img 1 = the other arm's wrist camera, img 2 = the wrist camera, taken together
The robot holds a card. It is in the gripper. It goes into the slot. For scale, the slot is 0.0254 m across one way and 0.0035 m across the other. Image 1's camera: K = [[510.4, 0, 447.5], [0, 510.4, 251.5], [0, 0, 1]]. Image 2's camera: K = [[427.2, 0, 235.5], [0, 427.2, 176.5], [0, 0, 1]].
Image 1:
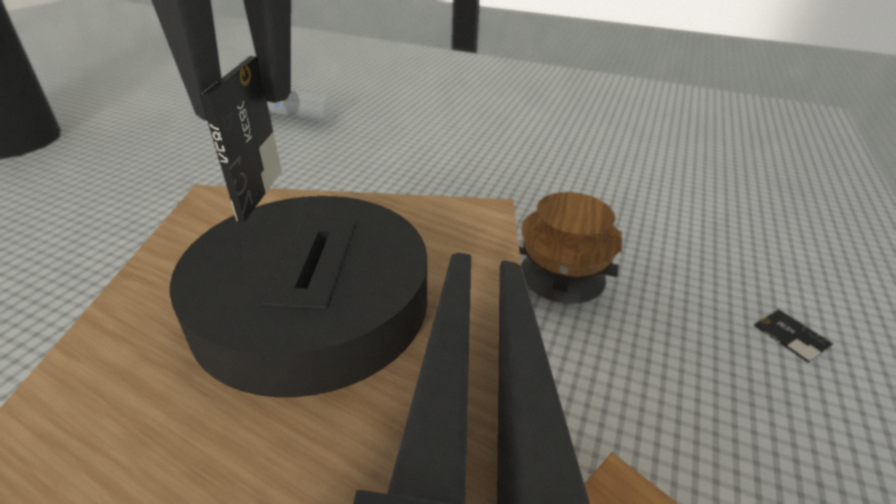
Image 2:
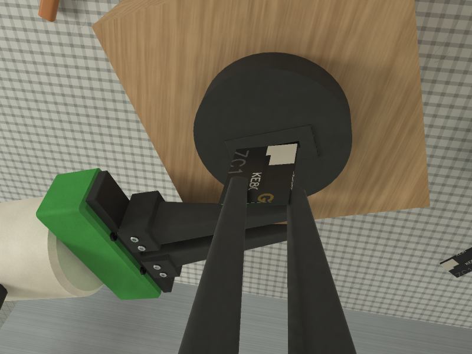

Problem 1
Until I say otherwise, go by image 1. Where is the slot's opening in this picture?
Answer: [313, 258]

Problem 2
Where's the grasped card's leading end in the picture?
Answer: [261, 195]

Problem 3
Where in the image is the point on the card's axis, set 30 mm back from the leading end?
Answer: [233, 82]

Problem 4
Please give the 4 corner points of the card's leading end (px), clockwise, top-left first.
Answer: [274, 171], [281, 172], [245, 222], [236, 221]

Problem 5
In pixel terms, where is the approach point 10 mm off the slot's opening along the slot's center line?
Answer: [308, 228]

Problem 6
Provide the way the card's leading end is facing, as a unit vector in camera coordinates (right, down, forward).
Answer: [-0.02, 0.77, 0.63]

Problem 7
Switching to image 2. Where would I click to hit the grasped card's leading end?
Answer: [266, 148]

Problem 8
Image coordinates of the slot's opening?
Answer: [271, 149]

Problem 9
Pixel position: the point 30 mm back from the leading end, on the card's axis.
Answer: [254, 200]

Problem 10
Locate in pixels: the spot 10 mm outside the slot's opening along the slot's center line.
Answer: [268, 163]

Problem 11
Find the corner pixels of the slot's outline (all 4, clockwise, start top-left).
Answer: [242, 150], [299, 140], [300, 147], [244, 157]

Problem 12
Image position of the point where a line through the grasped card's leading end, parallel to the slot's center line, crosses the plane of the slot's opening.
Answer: [271, 124]

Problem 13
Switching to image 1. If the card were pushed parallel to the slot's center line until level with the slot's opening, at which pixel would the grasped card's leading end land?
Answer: [273, 248]

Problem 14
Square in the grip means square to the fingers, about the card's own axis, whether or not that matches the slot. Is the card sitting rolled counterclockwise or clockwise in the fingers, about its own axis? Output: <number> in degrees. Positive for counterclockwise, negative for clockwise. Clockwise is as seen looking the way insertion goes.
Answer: 23

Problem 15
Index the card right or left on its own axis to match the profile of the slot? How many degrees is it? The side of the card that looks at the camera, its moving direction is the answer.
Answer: Right, 4°

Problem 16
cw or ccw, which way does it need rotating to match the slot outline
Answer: ccw

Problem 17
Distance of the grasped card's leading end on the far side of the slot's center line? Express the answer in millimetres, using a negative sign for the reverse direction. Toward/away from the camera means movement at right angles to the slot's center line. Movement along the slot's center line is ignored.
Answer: 7.8

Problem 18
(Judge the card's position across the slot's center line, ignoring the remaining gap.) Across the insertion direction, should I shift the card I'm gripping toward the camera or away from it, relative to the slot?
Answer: I should shift it toward the camera.

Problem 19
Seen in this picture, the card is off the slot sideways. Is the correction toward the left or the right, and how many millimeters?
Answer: Toward the right, 10.0 mm

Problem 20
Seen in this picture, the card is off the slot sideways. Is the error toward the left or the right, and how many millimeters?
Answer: Toward the left, 10.0 mm

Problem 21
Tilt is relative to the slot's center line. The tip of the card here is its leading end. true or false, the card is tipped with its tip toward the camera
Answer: false

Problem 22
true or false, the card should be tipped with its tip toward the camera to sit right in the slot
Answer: true
